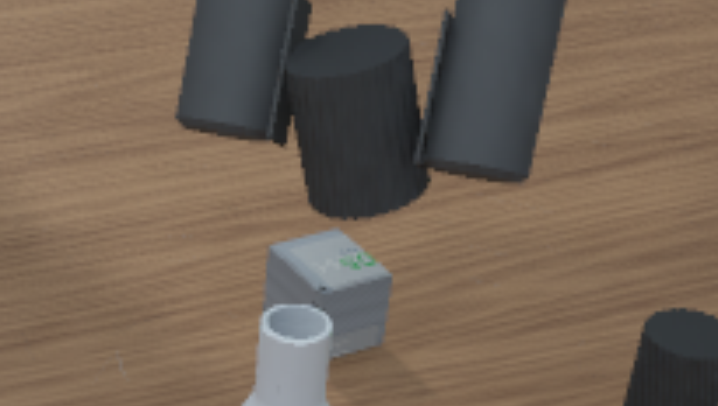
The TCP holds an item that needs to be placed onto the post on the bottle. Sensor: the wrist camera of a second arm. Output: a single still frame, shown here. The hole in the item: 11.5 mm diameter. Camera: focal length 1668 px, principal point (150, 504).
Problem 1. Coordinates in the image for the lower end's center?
(369, 190)

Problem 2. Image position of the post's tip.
(296, 322)

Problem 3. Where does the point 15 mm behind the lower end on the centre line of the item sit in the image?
(351, 86)

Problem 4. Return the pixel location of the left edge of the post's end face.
(260, 318)

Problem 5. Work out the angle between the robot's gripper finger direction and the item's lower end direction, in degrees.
35°

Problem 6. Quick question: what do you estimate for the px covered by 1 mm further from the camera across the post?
3.9

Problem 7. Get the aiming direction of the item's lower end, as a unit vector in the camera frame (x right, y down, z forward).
[0.23, 0.79, 0.56]

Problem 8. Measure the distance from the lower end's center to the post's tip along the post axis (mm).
19.3 mm

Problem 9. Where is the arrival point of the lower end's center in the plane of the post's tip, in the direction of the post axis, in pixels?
(353, 310)

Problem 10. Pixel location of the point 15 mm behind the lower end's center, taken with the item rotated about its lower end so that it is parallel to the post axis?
(382, 87)

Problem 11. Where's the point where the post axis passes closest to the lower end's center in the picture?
(309, 201)

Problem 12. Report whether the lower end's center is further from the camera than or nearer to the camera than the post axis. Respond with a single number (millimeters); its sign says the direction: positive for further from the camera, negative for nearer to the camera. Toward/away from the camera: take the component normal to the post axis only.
4.6

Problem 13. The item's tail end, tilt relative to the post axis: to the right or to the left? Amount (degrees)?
left, 15°

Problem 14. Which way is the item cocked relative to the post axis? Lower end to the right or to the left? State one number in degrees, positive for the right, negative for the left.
15

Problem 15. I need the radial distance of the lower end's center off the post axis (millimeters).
9.0 mm
